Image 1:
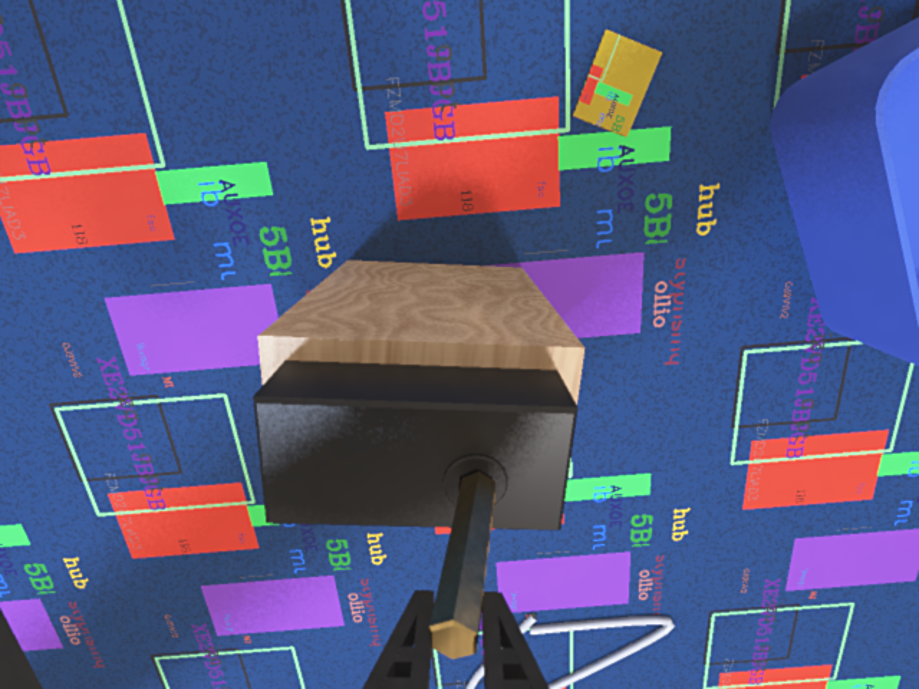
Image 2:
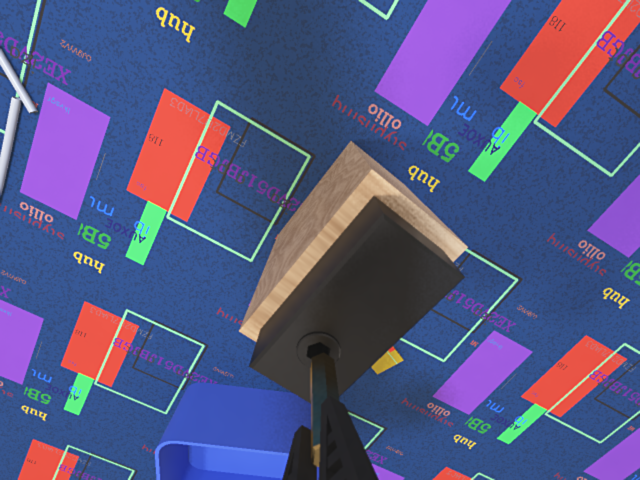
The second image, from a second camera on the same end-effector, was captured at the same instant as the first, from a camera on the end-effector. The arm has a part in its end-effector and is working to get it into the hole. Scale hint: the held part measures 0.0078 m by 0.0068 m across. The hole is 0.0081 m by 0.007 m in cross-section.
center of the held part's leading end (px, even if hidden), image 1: [478, 486]
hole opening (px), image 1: [475, 485]
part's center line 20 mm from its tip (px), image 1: [466, 562]
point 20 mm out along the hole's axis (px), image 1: [481, 555]
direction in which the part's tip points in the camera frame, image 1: [0.14, -0.37, 0.92]
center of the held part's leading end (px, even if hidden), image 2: [322, 363]
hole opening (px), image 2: [318, 352]
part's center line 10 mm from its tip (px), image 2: [323, 383]
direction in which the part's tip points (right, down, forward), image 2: [-0.03, -0.20, 0.98]
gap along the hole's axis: 3.0 mm
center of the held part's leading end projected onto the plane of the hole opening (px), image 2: [322, 356]
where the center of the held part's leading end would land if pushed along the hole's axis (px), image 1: [478, 477]
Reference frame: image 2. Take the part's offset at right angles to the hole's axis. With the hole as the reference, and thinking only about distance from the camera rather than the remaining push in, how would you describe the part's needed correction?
Closer to the camera
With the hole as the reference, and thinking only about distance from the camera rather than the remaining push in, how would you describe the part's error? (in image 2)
Further from the camera than the target
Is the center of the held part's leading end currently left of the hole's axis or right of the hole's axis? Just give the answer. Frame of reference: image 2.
right
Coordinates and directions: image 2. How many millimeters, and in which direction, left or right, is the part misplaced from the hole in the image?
1.3 mm, right
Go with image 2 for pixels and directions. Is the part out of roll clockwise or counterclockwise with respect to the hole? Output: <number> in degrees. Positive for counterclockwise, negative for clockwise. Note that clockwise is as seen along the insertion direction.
2
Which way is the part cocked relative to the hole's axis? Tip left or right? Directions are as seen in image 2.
left
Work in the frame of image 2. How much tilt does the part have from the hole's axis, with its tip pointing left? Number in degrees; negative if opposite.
3
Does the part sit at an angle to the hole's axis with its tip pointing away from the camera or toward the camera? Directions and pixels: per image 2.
away
